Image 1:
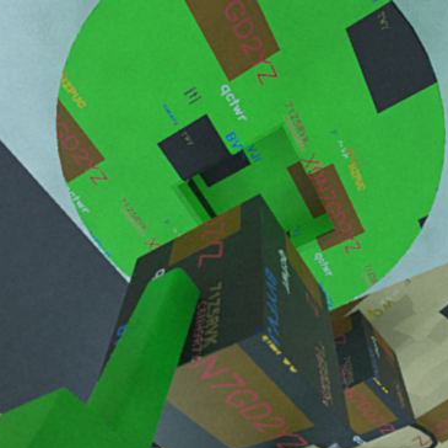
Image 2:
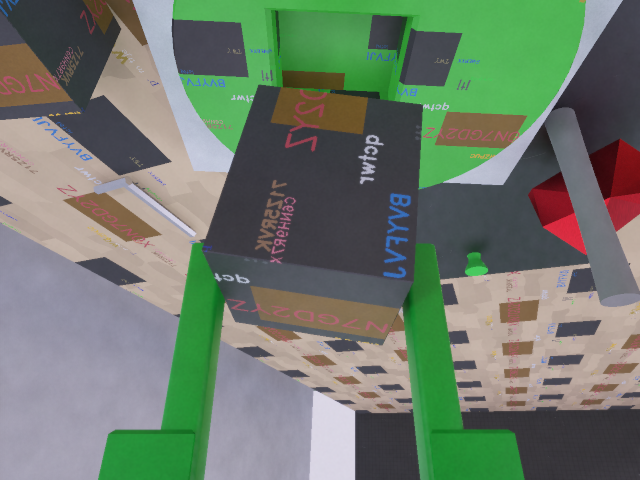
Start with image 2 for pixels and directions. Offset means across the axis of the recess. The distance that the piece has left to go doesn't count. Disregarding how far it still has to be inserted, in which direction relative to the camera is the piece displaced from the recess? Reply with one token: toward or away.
toward
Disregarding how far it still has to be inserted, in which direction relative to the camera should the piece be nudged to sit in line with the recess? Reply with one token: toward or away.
away
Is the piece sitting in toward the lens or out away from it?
in
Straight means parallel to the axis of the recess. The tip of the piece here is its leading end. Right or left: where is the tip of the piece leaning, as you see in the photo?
right
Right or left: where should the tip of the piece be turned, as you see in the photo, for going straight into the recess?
left
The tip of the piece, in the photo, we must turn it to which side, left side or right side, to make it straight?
left
